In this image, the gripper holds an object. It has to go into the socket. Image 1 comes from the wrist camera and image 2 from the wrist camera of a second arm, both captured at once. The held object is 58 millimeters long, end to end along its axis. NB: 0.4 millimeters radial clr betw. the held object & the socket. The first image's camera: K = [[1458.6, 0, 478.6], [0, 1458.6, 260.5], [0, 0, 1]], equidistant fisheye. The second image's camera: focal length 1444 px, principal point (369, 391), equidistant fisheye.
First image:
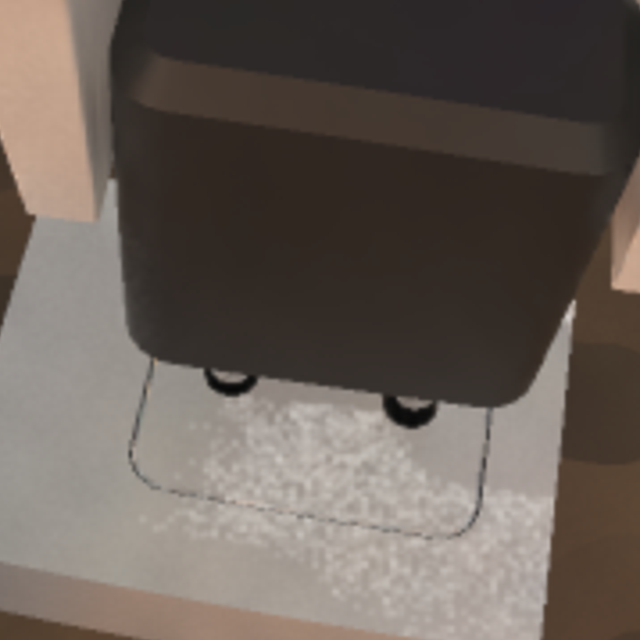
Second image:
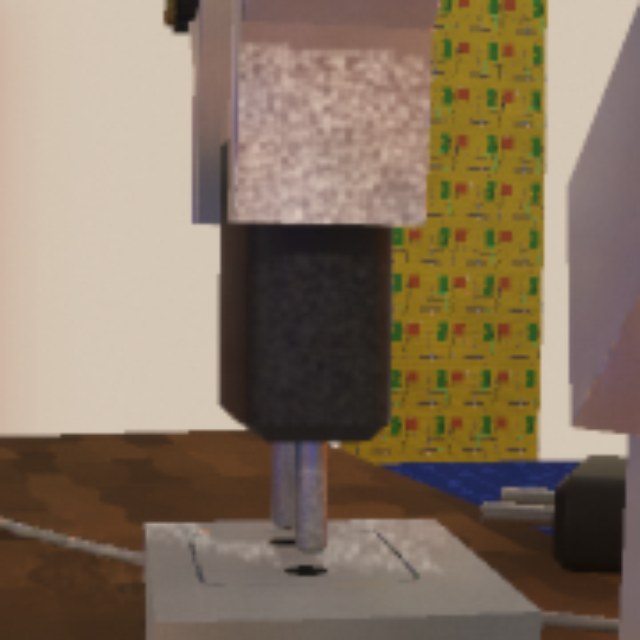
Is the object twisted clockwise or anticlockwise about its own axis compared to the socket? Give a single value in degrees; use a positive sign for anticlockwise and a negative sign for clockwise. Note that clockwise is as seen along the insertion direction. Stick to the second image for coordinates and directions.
+3
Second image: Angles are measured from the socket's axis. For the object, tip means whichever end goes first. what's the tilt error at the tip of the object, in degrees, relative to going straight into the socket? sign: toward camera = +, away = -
+2°
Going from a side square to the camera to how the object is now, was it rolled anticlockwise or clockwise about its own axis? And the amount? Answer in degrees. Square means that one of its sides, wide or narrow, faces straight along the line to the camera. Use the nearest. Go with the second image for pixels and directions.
10° anticlockwise
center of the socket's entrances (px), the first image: (321, 387)
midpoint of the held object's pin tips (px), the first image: (322, 378)
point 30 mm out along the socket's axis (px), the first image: (338, 236)
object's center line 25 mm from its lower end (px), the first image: (345, 255)
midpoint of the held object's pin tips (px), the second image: (298, 538)
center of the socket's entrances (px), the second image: (297, 555)
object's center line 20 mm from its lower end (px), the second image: (299, 395)
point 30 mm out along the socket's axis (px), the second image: (299, 341)
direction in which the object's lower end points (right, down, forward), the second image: [-0.01, 1.00, 0.07]
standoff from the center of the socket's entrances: 0.25 cm
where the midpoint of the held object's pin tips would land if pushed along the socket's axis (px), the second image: (298, 555)
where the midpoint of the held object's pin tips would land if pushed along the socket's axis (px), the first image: (321, 389)
